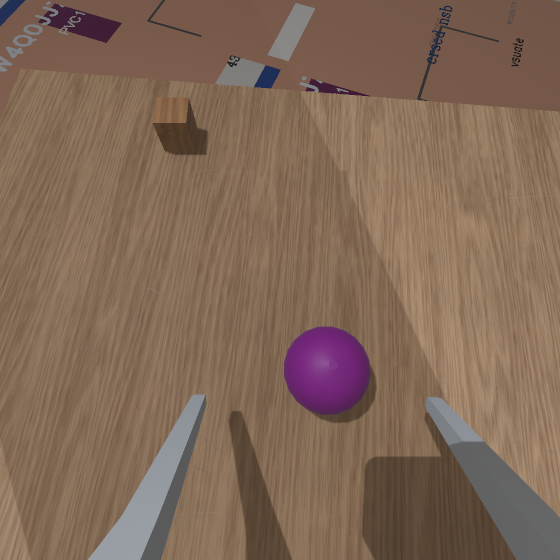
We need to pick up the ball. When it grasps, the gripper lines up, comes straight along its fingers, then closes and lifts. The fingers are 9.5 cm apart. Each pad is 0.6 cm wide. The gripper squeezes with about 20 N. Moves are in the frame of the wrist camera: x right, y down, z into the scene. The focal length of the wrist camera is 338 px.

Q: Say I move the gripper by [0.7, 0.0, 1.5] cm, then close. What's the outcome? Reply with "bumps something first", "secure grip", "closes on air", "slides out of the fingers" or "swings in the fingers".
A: secure grip
